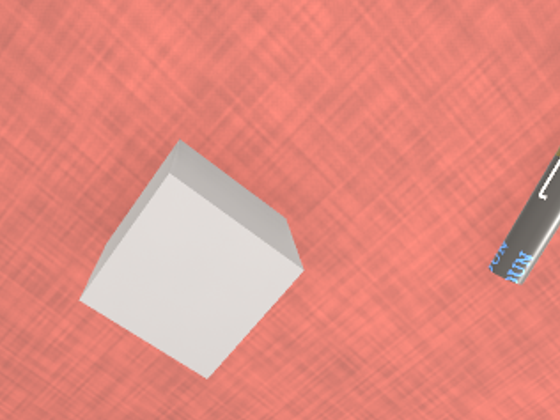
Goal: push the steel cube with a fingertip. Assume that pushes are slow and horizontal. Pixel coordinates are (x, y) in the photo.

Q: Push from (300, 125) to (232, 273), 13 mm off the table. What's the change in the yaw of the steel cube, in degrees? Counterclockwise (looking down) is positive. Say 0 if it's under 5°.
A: -50

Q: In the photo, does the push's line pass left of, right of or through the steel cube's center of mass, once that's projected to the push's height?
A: Right of it

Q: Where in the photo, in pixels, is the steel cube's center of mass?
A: (193, 255)

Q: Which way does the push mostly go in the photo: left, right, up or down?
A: down
